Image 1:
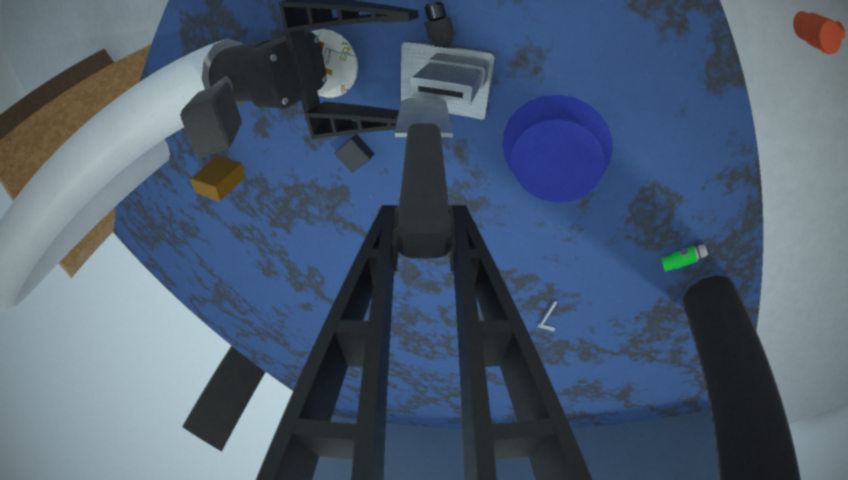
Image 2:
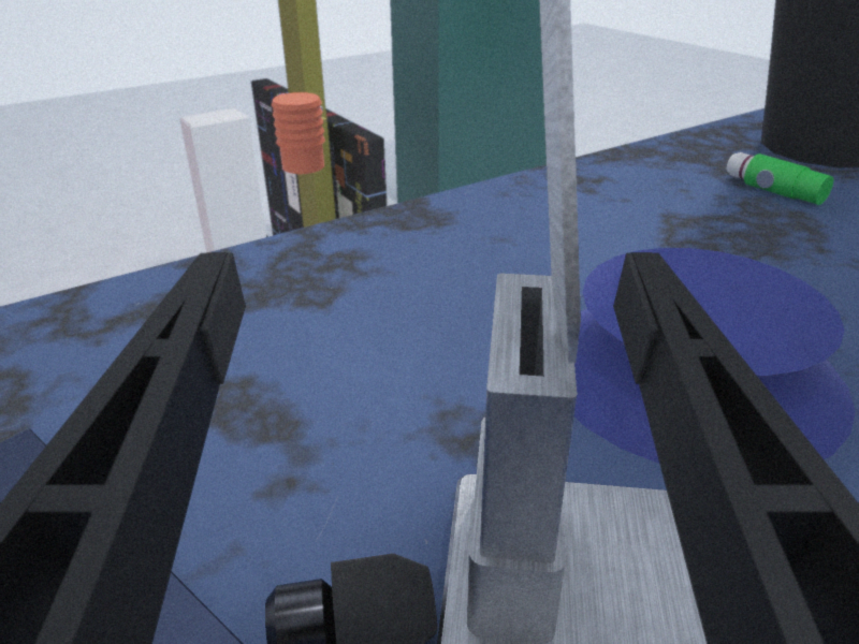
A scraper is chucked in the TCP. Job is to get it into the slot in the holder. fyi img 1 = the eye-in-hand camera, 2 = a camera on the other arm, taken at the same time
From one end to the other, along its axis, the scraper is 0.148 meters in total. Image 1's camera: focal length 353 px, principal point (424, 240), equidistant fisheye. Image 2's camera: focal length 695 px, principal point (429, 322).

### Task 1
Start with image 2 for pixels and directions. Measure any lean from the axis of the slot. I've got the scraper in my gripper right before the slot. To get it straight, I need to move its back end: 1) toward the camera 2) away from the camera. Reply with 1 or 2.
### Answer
1
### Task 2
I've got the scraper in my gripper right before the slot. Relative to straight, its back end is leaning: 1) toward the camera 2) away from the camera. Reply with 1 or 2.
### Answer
2
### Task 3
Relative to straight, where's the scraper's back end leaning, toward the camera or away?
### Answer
It's leaning away from the camera.
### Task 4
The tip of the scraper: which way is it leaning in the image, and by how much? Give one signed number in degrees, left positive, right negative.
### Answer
-8°
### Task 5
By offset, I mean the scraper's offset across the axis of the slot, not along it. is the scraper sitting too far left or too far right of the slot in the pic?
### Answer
too far right
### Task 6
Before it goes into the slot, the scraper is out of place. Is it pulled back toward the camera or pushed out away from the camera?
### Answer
Pulled back
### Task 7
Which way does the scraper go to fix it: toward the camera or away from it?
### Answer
Away from the camera, 9.4 mm.
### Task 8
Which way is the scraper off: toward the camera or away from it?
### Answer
Toward the camera, 9.4 mm.
